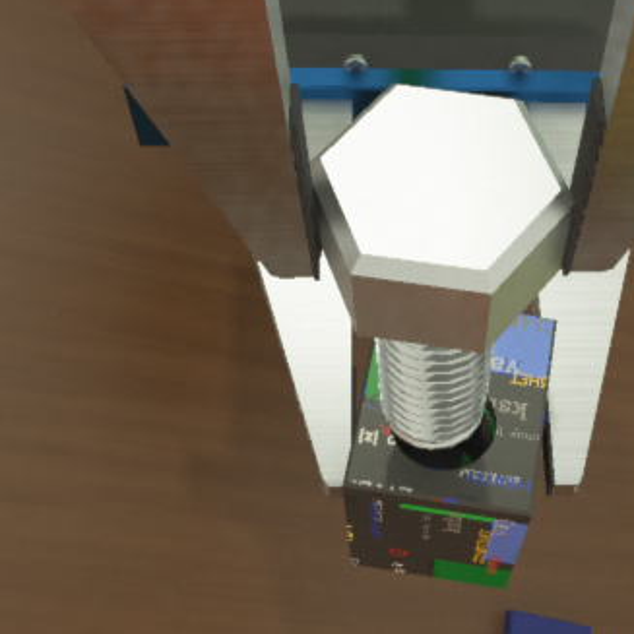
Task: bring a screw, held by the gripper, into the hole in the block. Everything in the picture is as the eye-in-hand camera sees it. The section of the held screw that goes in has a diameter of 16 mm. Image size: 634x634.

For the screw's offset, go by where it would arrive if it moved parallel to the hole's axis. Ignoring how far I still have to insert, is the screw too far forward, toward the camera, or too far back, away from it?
It's too far forward.
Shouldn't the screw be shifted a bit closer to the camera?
No
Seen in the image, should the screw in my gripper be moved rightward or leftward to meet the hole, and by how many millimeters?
Rightward, 2 mm
